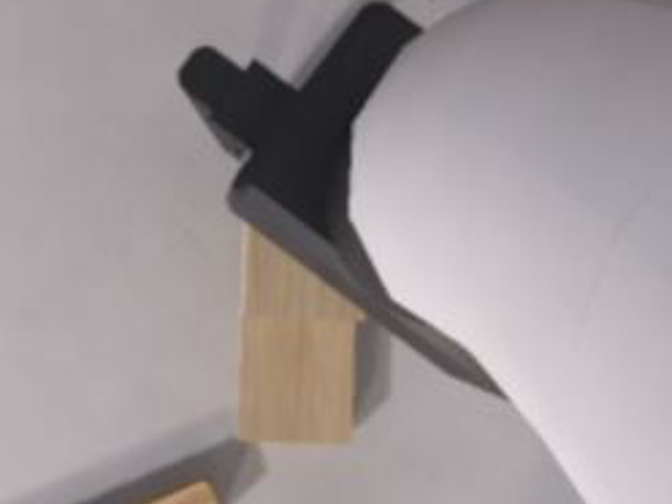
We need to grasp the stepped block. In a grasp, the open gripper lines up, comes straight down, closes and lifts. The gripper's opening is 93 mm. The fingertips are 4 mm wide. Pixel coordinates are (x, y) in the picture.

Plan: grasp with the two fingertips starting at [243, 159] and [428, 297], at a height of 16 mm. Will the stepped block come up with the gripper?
No.
